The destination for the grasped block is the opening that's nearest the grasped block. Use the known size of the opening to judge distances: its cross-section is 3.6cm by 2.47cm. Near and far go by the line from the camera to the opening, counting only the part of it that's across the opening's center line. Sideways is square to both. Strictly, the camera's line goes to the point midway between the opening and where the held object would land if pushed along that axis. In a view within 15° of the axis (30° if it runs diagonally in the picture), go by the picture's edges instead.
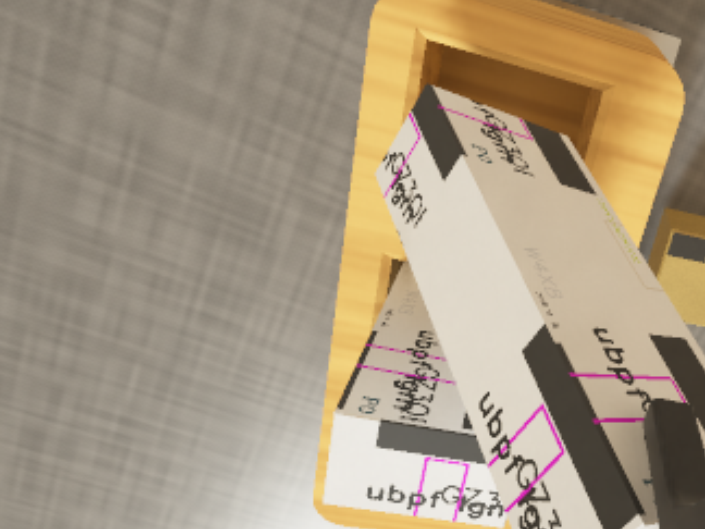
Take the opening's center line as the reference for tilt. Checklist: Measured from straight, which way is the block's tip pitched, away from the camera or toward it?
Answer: The tip is pitched 16° toward the camera.
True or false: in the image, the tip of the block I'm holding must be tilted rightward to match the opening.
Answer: True
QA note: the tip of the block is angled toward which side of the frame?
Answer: Left
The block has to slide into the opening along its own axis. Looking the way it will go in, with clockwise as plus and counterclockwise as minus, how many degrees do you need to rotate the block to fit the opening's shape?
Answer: -17°
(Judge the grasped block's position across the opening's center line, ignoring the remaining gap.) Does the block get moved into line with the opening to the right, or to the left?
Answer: right
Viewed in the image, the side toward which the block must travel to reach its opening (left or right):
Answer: Right
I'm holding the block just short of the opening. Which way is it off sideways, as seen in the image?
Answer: Left.
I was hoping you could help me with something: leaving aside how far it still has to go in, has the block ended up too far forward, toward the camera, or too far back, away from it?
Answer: back
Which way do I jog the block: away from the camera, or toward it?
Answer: toward
